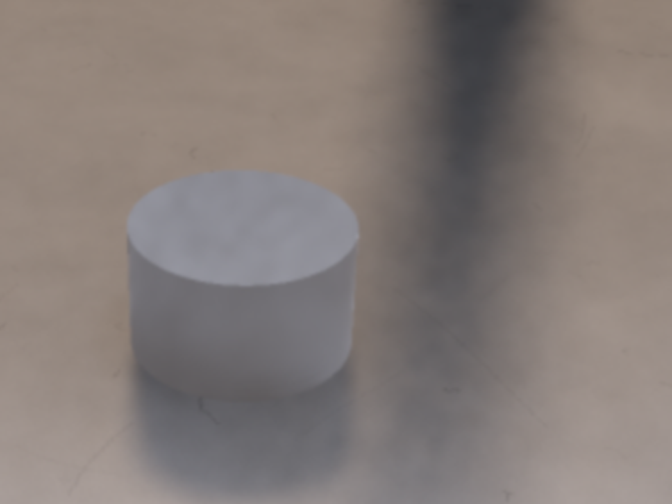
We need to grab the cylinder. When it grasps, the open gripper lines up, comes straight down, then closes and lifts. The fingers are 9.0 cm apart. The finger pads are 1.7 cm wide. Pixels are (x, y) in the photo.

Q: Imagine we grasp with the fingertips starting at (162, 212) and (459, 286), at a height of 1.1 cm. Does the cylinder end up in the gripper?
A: No.
